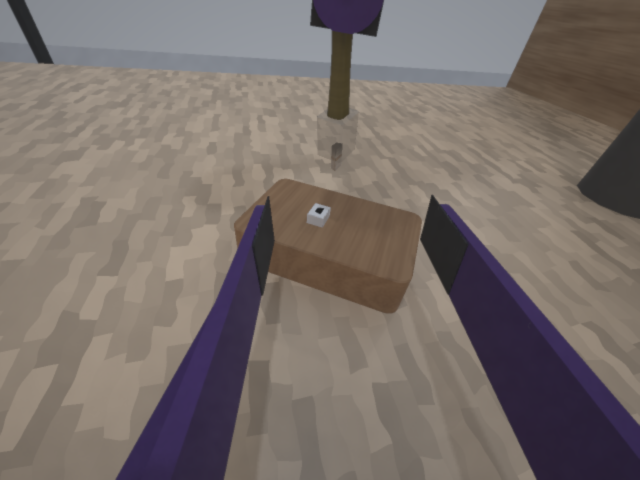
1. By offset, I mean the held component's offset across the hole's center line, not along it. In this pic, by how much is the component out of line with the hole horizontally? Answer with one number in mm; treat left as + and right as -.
-6 mm
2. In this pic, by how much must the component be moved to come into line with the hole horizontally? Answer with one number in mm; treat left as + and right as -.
+6 mm
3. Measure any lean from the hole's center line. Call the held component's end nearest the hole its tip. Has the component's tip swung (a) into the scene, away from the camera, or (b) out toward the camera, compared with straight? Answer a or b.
a
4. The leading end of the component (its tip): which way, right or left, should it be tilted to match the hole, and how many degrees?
Left, 4°
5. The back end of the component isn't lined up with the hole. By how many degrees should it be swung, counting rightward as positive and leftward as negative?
+4°
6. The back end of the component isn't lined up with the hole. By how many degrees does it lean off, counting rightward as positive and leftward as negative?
-4°
